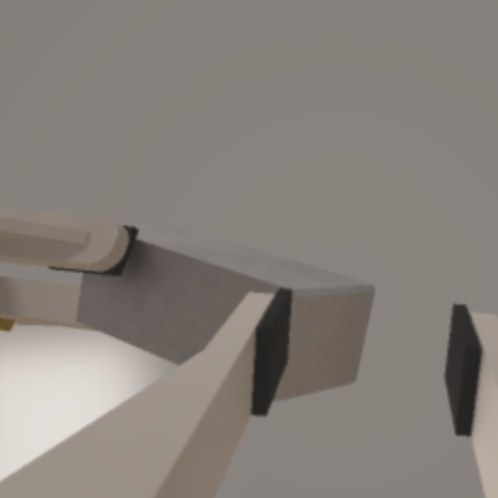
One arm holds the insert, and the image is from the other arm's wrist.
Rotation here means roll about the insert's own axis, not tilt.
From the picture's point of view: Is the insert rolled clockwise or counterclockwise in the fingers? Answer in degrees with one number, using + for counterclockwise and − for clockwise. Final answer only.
28
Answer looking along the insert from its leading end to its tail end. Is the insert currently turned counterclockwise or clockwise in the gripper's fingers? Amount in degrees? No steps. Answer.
counterclockwise, 28°
